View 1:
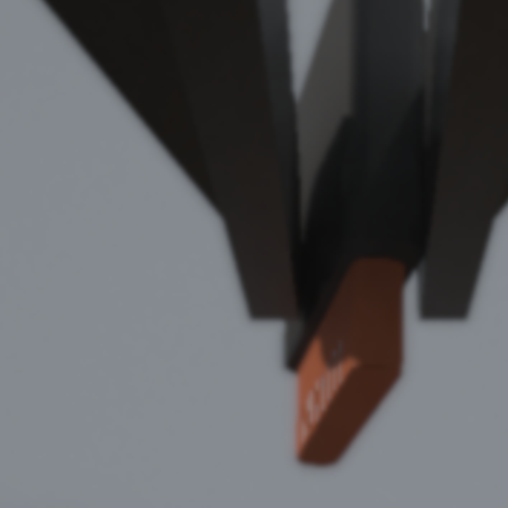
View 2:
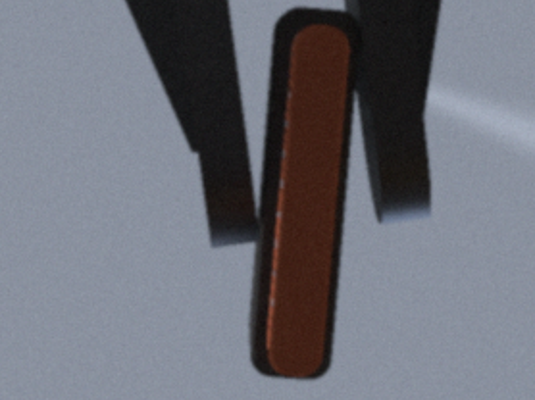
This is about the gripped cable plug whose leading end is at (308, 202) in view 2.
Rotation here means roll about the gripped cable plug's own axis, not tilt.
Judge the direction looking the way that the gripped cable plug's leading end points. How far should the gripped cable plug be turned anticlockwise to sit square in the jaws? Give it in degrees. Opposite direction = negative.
-12

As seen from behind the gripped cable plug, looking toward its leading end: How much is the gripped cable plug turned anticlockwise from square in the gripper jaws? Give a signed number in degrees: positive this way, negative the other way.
12
